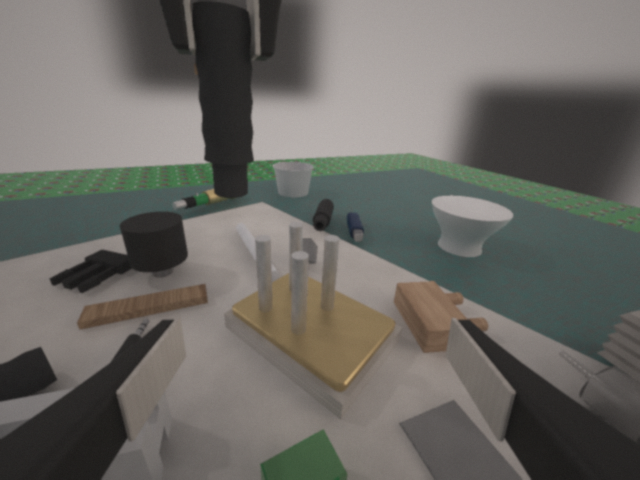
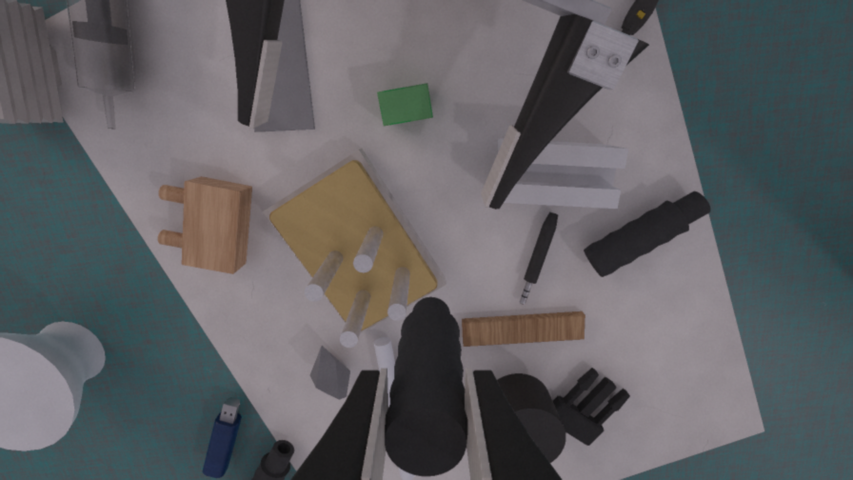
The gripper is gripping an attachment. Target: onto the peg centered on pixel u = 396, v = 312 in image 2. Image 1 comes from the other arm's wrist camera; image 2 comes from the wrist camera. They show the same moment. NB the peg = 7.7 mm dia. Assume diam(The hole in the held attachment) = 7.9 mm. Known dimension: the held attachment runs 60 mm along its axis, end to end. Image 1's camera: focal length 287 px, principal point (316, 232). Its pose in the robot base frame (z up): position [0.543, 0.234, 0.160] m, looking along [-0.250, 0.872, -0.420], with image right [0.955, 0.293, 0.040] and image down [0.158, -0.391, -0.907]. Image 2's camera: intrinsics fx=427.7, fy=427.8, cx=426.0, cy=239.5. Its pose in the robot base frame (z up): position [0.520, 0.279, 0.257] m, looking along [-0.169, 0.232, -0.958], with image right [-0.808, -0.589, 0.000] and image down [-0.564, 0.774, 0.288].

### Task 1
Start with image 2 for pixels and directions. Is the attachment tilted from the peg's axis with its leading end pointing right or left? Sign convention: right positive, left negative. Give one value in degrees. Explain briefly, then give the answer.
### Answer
Leading end at (431, 314)
50 mm back along its center line: (426, 410)
If it were straight, that would be at (433, 412)
The difference has a component of 6.7 px left
At about 4.34 px/mm, that's 6.7 / 4.34 = 1.5 mm
Its back end leans asin(1.5 / 50) = 2° that way, so its leading end points right
So: 2

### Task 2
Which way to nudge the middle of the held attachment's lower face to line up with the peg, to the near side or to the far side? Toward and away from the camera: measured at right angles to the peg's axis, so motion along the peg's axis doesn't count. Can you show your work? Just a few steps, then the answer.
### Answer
Image 2: leading end at (431, 314), peg at (396, 312)
Image 1: leading end at (231, 193), peg at (262, 238)
Let g be the gap along the axis, d the offset away from image 2's camera, and s the offset to the right in image 2
s ≈ 12.8 mm
In image 2 it looks -0.9 mm out along the axis: 0.45 g + 0.89 d - 0.07 s = -0.9
In image 1 it looks 18.8 mm out along the axis: 0.9 g + 0.44 d - 0.03 s = 18.8
Solving: g = 28.3 mm, d = -14.3 mm
So: far side
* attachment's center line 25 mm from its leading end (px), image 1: (227, 127)
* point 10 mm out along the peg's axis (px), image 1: (262, 219)
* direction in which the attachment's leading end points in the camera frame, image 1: [-0.07, 0.90, 0.42]
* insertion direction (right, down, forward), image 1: [-0.04, 0.91, 0.42]
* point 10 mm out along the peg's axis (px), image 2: (395, 323)
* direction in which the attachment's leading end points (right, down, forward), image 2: [0.03, -0.28, 0.96]
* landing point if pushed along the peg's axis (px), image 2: (430, 282)
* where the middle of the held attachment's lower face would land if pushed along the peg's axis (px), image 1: (236, 254)

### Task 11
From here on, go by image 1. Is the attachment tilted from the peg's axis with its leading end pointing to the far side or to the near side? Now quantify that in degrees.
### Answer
1 deg to the far side
